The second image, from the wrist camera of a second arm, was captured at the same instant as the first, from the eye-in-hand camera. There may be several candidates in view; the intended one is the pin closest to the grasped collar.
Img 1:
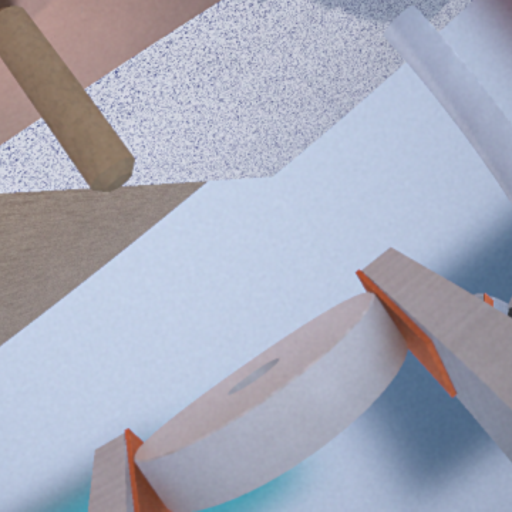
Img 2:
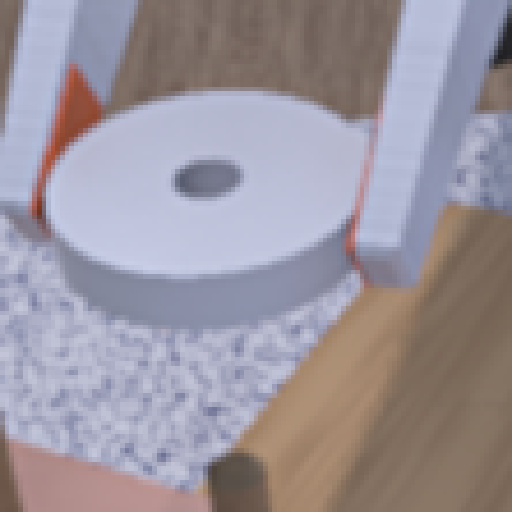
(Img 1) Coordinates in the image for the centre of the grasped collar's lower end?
[253, 376]

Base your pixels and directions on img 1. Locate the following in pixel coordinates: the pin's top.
[119, 182]

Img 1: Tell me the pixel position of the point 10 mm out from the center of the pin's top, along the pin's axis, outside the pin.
[153, 230]

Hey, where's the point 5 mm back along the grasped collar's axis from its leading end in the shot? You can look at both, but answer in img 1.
[271, 402]

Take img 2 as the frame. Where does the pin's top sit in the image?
[234, 461]

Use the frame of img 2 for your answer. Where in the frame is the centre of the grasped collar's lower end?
[215, 235]

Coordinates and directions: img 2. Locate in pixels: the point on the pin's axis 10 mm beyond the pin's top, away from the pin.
[227, 409]

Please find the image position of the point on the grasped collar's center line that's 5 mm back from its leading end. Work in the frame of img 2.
[211, 205]

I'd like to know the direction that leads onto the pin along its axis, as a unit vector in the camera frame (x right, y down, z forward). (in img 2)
[0.08, 0.70, 0.70]

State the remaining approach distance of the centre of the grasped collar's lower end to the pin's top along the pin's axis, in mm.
38.4 mm

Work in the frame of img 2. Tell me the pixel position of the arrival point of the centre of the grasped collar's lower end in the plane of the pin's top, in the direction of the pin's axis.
[244, 447]

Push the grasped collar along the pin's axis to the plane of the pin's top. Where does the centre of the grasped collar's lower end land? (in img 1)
[116, 178]

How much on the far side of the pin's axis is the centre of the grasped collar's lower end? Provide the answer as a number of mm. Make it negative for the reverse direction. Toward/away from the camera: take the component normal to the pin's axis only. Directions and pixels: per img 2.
2.9

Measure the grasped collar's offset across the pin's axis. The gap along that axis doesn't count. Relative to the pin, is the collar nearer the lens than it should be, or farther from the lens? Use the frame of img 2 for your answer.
Farther

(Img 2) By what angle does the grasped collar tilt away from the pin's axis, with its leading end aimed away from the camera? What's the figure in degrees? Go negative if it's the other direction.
0
